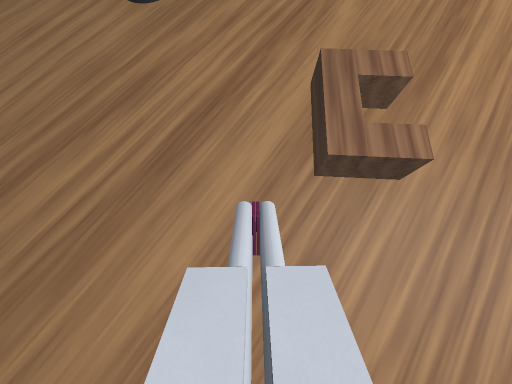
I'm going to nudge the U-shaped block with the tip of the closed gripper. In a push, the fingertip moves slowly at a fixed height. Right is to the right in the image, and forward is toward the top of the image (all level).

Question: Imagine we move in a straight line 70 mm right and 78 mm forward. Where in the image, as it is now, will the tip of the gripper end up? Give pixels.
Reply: [362, 102]

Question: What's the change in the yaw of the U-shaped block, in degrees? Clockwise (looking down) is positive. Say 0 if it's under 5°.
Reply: -17

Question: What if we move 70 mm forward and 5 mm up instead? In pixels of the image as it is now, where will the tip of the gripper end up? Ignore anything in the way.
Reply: [255, 107]

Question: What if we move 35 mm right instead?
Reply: [322, 220]
